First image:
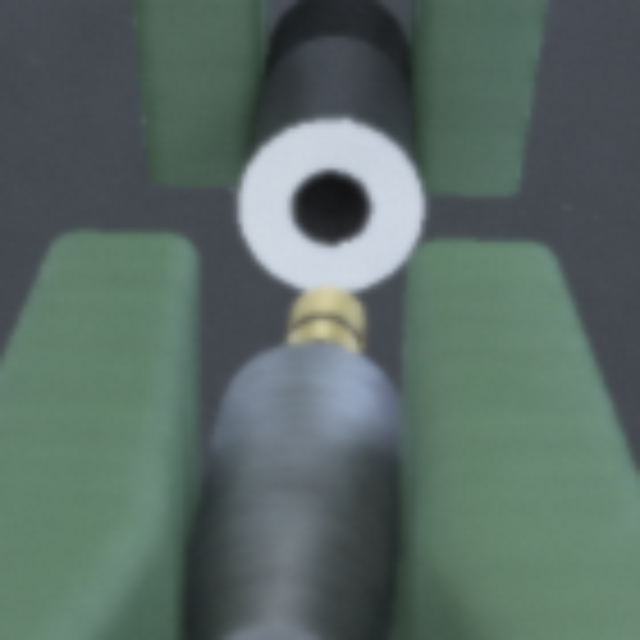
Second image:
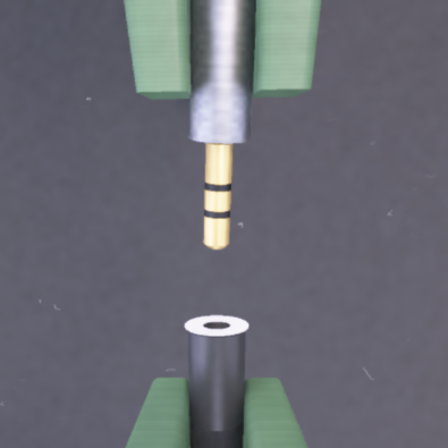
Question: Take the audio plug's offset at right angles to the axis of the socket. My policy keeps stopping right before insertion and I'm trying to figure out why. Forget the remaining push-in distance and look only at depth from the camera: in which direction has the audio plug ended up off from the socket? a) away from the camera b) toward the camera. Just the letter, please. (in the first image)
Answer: a
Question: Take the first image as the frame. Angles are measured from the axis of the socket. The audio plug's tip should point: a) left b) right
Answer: a
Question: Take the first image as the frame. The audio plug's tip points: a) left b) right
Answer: b
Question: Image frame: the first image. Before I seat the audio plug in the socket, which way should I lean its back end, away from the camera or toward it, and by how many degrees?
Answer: Away from the camera, by 4 degrees.
